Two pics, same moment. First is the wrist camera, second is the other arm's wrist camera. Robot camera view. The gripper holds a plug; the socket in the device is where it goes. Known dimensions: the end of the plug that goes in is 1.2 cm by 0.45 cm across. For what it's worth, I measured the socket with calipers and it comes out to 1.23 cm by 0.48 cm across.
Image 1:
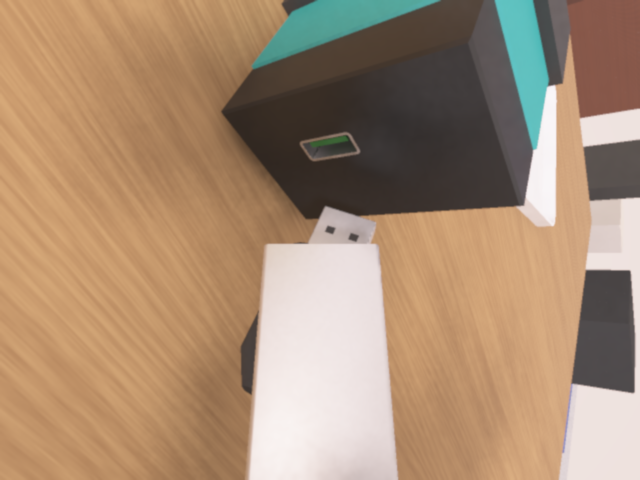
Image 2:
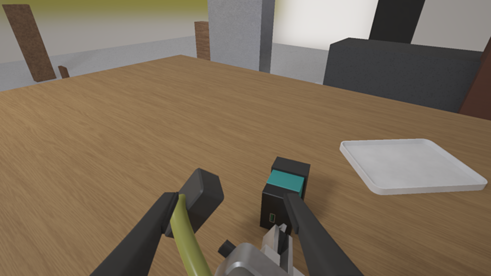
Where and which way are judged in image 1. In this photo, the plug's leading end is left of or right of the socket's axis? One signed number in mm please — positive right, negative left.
10.9

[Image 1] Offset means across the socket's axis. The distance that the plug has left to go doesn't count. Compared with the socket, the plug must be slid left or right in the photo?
Left

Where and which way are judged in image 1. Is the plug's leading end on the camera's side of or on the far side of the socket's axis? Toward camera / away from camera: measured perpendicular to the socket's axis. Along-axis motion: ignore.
Far side

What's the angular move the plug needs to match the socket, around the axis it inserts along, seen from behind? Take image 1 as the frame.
32 degrees counterclockwise

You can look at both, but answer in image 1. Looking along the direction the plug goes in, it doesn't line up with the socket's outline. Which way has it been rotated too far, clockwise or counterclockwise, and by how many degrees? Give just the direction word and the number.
clockwise 32
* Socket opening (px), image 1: (329, 147)
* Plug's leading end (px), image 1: (350, 219)
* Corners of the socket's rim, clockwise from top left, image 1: (301, 143), (347, 134), (358, 151), (312, 159)
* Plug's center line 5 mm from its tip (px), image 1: (342, 236)
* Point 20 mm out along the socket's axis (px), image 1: (292, 217)
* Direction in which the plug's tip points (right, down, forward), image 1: [0.36, -0.78, 0.50]
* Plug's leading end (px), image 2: (282, 226)
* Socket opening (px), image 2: (272, 218)
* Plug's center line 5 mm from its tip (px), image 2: (280, 230)
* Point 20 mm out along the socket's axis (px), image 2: (266, 231)
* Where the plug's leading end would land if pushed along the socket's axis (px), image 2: (284, 221)
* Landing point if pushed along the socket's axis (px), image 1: (362, 191)

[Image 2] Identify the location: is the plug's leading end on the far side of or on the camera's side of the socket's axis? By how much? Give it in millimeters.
Camera's side, 3.6 mm

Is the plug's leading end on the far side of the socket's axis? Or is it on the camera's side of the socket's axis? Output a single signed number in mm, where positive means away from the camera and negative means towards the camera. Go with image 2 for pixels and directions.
-3.6
